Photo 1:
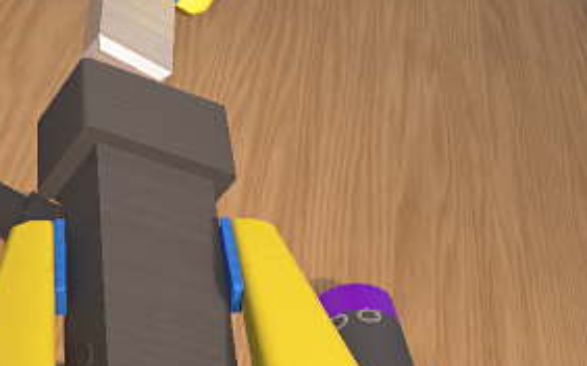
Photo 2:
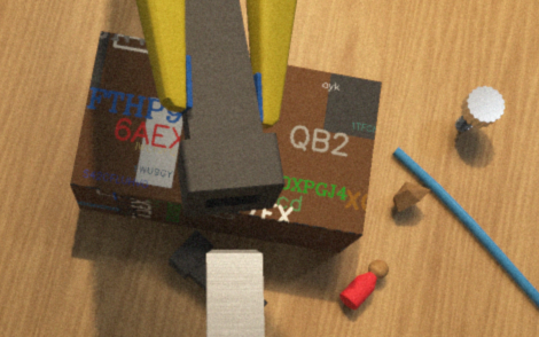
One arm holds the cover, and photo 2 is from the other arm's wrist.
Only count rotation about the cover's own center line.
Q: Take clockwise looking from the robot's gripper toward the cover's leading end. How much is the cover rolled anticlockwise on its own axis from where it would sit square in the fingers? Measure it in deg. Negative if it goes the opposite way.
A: -27
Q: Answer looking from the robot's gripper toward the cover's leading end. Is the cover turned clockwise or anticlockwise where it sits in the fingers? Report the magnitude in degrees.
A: 27° clockwise
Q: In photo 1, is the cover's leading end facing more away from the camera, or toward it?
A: away
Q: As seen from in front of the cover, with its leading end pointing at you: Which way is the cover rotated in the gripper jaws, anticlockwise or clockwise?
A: anticlockwise
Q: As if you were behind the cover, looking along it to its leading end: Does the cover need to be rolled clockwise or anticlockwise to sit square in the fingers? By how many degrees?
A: 27° anticlockwise
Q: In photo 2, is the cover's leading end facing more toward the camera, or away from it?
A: toward
